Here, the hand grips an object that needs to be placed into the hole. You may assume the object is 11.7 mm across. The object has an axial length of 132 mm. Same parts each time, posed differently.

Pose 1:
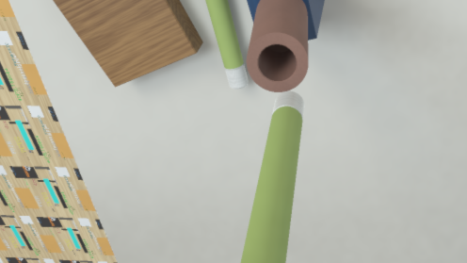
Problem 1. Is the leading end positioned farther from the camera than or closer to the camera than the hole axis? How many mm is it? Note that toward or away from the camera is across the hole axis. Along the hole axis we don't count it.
Farther, 14.5 mm
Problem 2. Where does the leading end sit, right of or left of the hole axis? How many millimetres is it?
Right, 5.8 mm
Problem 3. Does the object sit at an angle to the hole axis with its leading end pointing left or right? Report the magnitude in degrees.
Right, 3 degrees
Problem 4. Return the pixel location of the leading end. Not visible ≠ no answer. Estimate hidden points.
[289, 103]
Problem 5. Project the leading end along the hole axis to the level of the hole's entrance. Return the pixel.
[289, 99]

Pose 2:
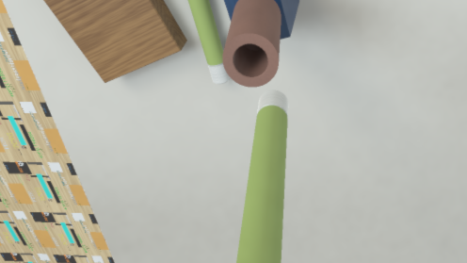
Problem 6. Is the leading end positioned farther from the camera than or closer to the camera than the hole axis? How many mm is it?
Farther, 5.0 mm
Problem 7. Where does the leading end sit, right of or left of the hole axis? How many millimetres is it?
Right, 10.9 mm
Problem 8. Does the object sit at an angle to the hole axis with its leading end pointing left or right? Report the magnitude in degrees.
Right, 1 degree
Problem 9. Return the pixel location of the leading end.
[273, 102]
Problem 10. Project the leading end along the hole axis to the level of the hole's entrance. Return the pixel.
[275, 76]

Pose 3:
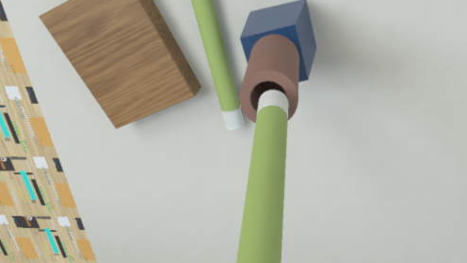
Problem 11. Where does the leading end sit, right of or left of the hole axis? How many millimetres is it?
Right, 2.1 mm
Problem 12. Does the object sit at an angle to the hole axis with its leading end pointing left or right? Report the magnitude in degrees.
Left, 1 degree
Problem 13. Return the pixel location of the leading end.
[273, 102]
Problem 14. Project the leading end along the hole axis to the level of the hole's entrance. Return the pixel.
[274, 99]

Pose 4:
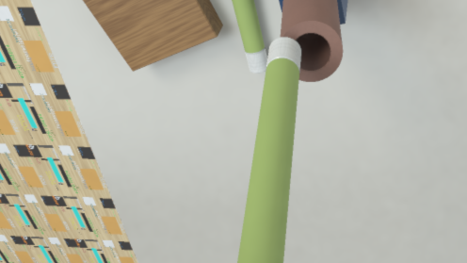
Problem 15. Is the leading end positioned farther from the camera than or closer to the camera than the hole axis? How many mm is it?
Closer, 1.8 mm
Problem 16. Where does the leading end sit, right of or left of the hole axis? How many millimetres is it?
Left, 9.4 mm
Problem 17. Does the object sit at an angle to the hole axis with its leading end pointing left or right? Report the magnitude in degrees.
Right, 2 degrees
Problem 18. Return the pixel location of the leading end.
[285, 49]
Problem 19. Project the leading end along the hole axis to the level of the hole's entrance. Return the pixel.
[285, 47]
